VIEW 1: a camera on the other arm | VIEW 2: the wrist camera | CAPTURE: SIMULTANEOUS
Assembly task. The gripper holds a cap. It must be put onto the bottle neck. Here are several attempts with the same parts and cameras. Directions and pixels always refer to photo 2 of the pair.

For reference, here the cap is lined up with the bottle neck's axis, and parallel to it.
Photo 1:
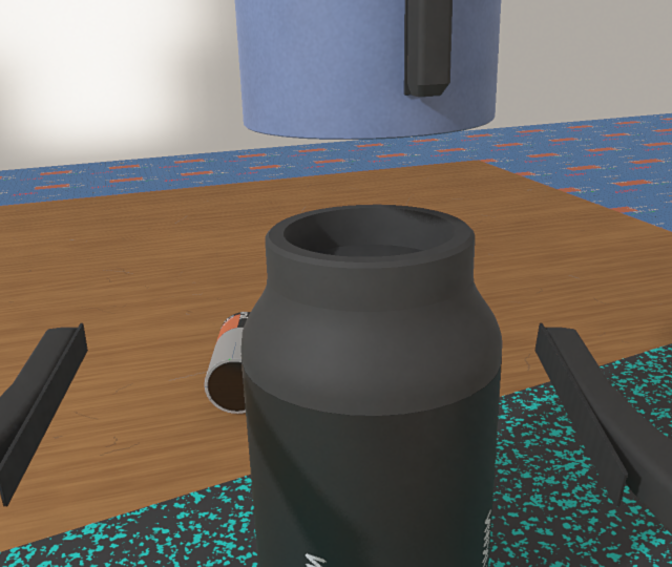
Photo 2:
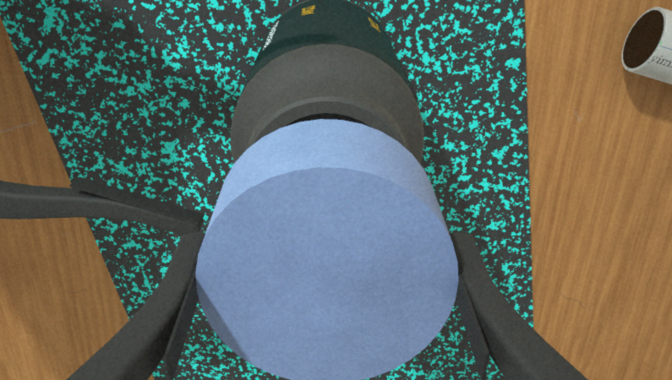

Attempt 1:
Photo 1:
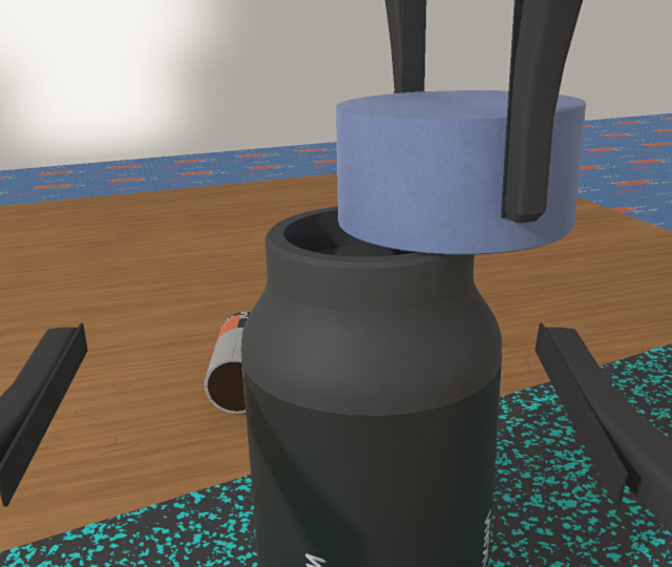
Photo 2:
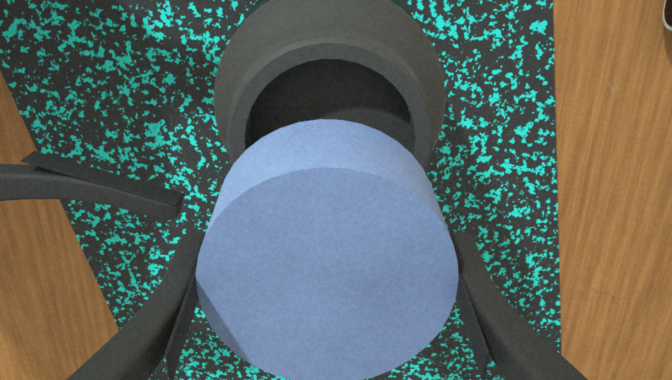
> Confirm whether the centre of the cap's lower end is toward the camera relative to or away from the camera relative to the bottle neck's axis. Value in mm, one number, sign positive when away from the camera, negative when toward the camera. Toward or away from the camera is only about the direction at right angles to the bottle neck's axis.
18.9

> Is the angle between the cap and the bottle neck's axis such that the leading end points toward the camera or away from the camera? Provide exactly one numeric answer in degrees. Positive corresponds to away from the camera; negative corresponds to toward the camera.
0

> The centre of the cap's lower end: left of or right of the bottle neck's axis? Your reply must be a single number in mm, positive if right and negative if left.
-0.8

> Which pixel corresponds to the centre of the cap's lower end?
(326, 222)

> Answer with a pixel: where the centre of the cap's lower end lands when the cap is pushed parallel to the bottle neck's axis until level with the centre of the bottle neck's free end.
(326, 222)

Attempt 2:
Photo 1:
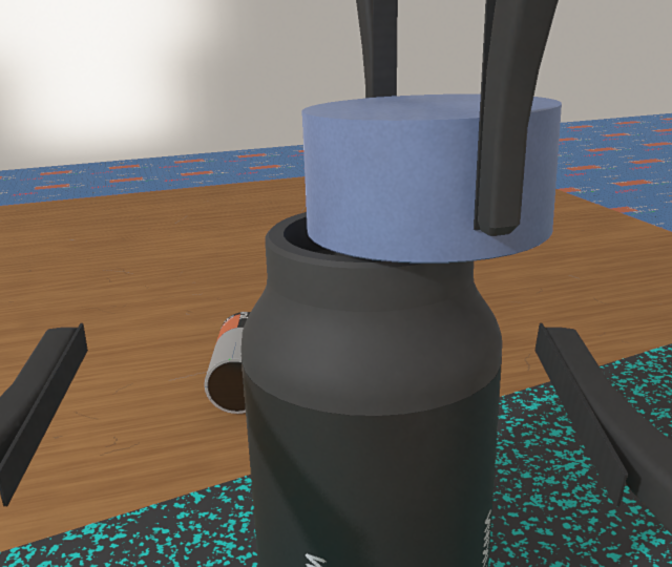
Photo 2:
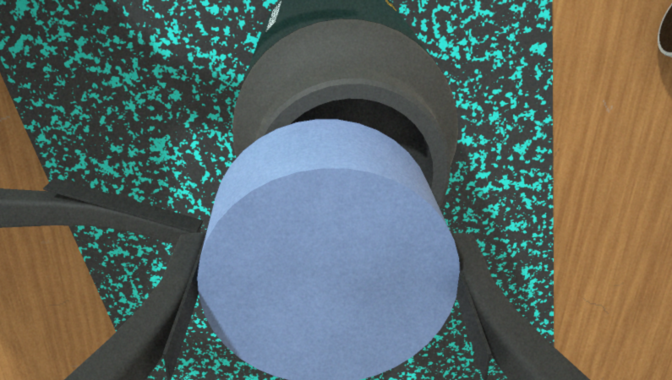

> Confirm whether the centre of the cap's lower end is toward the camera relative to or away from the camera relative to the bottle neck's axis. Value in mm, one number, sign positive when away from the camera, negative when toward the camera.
10.1

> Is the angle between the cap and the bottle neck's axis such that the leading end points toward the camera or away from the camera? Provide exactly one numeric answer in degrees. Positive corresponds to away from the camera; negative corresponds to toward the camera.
0

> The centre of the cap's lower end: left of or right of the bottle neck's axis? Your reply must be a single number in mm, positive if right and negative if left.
-6.8

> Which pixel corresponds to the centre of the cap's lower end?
(324, 222)

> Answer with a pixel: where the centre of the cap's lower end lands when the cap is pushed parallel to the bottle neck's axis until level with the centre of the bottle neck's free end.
(323, 220)

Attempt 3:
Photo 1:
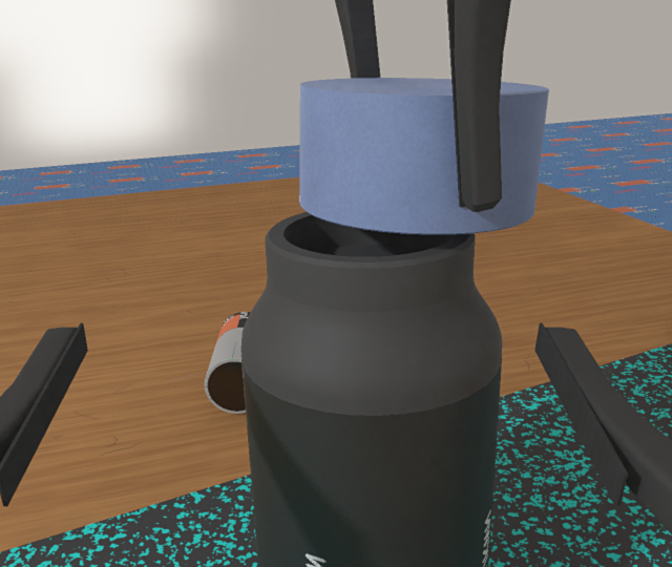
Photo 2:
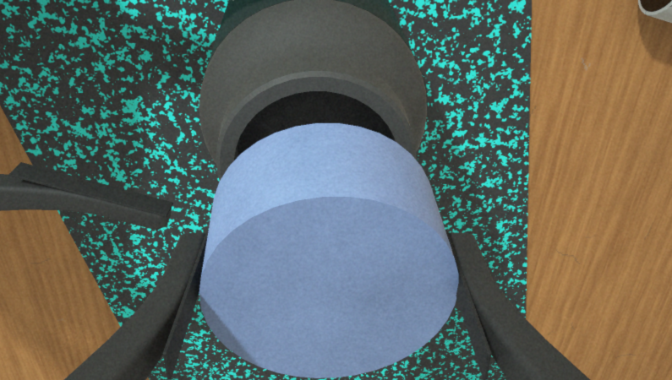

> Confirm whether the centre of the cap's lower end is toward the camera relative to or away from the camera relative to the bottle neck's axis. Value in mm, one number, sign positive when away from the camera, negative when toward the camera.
11.1

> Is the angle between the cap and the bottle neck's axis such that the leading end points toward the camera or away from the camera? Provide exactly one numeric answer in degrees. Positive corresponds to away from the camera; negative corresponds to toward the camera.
-3

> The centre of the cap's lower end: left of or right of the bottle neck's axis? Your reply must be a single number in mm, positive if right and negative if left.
0.8

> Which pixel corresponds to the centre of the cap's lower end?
(323, 218)

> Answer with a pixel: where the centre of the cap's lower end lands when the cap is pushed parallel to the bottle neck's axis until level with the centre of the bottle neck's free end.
(323, 208)

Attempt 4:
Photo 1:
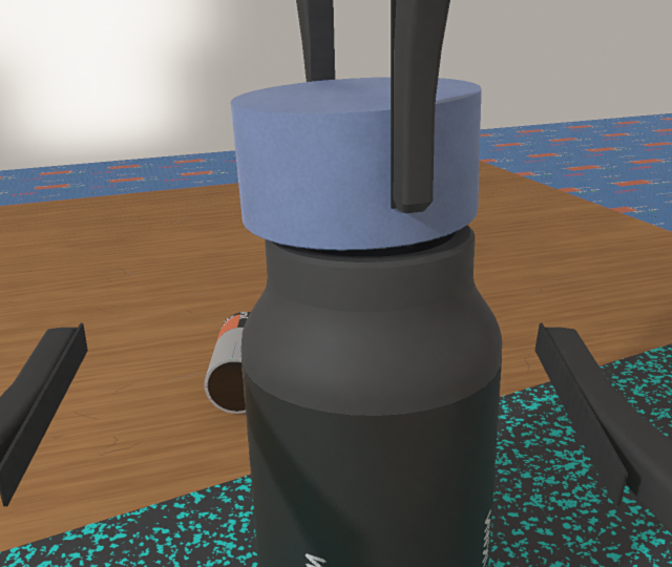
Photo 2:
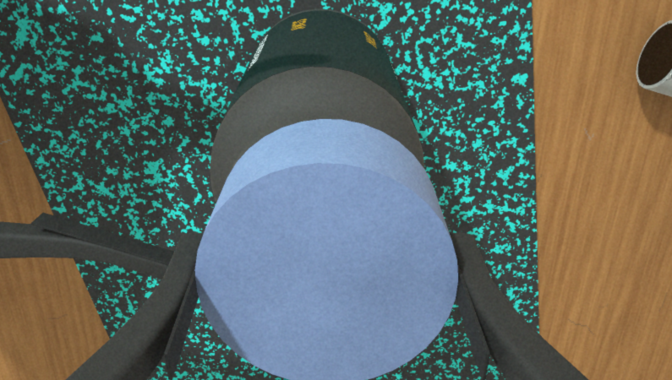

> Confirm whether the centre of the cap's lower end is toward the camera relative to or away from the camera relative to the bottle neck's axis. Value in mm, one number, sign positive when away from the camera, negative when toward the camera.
-1.2

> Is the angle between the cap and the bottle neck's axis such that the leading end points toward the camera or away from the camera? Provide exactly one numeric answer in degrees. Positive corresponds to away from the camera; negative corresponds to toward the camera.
2

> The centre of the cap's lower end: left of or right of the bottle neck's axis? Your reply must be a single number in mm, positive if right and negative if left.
2.9

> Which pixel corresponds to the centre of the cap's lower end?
(328, 223)

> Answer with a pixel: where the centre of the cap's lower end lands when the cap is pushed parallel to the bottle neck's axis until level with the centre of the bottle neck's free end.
(328, 216)

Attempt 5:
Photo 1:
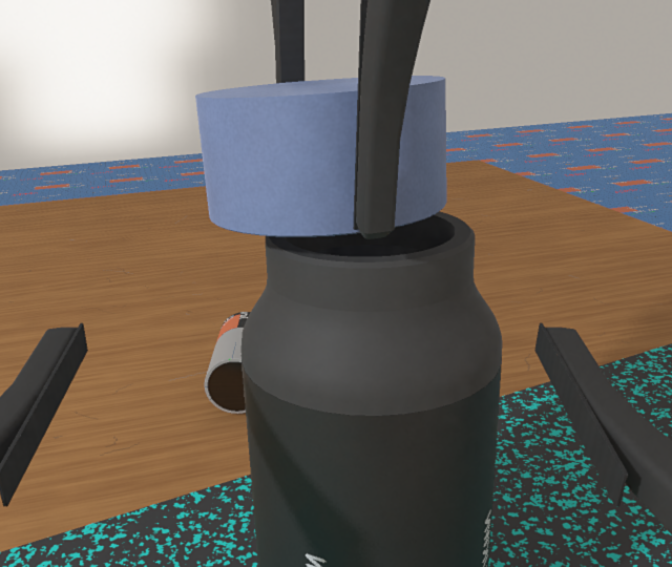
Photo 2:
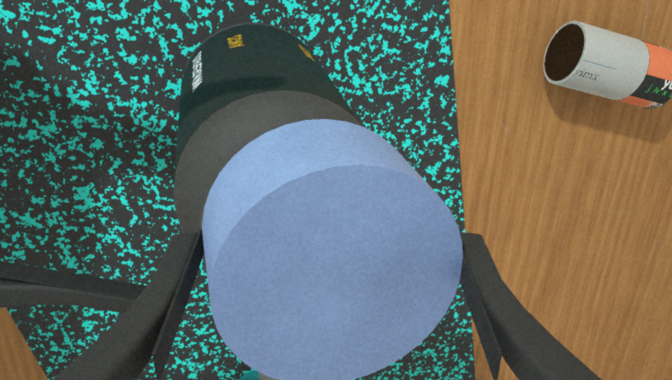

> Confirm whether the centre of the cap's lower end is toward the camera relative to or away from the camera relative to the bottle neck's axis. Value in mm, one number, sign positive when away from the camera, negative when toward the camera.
-6.8

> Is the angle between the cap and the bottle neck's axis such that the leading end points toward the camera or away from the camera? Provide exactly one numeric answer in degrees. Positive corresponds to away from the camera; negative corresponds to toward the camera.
0

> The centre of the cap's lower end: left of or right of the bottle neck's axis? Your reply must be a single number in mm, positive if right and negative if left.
5.4

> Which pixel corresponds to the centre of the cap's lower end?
(313, 223)

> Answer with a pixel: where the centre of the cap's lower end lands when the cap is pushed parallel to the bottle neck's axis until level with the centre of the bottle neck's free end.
(309, 212)
